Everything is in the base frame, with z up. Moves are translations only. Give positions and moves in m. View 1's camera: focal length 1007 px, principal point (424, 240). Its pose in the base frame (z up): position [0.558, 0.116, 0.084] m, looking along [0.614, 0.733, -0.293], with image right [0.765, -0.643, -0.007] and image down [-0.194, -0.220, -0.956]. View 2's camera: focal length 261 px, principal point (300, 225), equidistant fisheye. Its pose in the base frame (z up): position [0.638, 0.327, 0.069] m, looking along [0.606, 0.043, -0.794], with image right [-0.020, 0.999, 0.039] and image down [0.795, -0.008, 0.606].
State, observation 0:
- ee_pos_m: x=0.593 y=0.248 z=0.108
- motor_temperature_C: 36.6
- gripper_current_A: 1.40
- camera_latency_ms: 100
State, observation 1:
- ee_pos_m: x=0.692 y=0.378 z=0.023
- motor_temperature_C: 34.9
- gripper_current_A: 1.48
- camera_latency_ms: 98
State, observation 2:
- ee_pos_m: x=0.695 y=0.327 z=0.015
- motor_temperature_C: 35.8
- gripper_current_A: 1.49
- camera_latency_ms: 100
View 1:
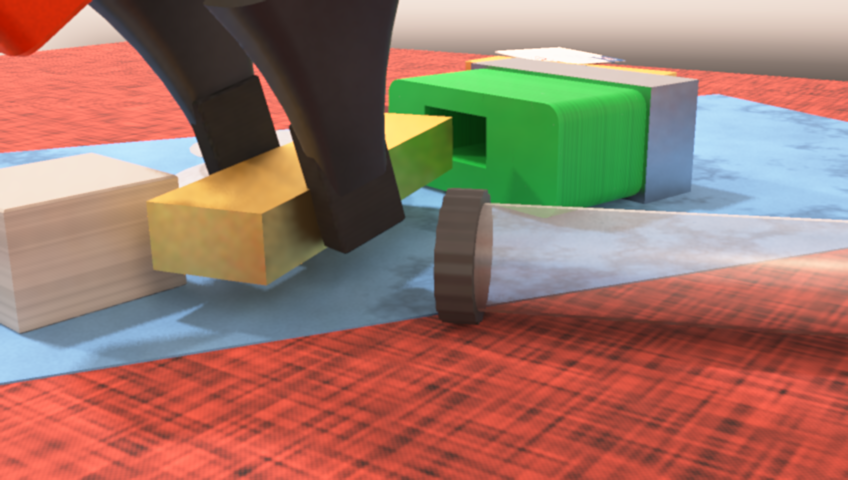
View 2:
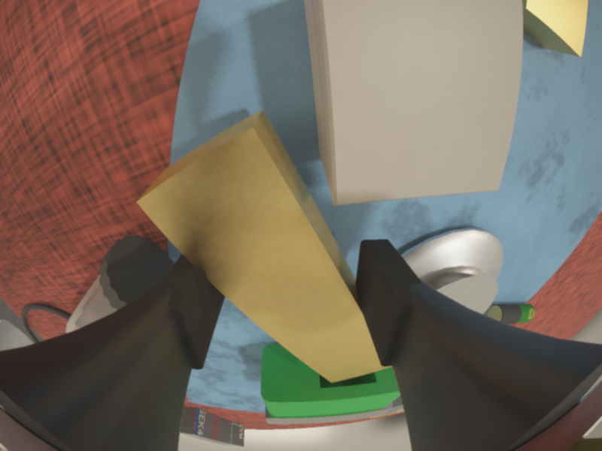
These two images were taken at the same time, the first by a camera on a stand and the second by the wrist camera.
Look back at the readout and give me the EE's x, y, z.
x=0.695 y=0.327 z=0.015
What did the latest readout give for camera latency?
100 ms
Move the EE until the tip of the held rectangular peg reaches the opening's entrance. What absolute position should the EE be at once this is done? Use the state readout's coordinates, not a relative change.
x=0.712 y=0.324 z=0.014
